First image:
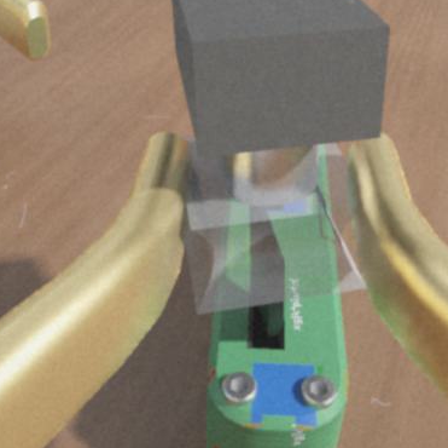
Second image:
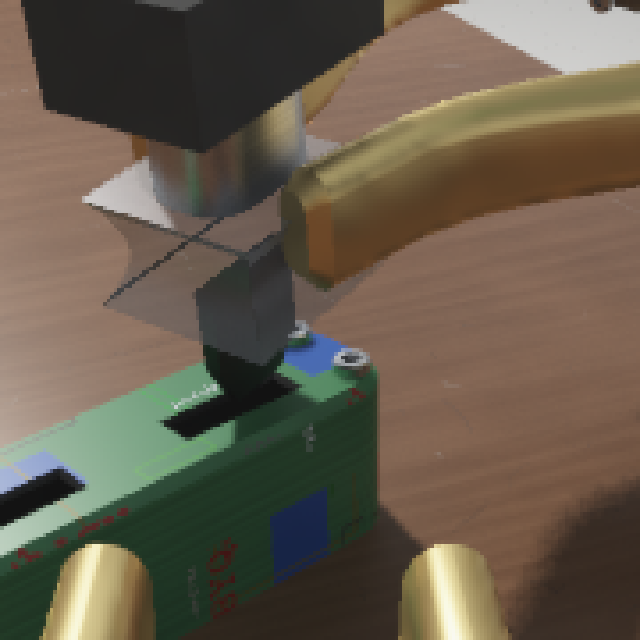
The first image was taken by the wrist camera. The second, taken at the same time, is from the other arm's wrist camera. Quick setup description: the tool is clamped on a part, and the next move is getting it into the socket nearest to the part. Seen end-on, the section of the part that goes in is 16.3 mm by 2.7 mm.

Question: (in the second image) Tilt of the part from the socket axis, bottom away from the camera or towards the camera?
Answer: away
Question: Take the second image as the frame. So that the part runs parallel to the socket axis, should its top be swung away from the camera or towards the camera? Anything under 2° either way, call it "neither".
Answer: away
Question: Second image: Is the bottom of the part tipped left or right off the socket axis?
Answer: right
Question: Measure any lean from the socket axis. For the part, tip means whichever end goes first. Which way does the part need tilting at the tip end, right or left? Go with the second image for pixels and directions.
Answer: Left
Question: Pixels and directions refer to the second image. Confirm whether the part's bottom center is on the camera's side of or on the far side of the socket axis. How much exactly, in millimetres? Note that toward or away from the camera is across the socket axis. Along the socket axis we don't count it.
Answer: far side, 3 mm
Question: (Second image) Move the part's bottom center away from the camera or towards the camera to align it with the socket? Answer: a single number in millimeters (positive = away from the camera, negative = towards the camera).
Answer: -3
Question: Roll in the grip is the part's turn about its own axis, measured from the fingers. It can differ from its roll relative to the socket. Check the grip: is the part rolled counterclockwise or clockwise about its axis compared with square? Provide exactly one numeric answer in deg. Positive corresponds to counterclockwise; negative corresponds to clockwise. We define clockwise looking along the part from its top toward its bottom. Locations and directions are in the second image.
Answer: 12
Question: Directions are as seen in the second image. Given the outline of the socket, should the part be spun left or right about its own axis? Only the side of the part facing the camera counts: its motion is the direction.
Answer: left
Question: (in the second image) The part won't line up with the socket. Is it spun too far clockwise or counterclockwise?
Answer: It's spun 12° too far counterclockwise.
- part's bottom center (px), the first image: [266, 315]
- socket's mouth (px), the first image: [266, 303]
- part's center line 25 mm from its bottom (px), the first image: [265, 199]
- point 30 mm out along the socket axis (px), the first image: [277, 176]
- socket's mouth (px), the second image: [232, 404]
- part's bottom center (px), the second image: [256, 381]
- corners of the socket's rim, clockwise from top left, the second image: [166, 422], [272, 374], [295, 386], [188, 436]
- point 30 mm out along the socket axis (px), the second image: [215, 193]
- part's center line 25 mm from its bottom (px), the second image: [236, 219]
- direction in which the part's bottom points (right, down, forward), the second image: [0.08, 0.73, 0.68]
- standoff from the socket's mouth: 2 mm
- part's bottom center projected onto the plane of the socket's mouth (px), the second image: [257, 392]
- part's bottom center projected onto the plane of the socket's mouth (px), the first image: [265, 322]
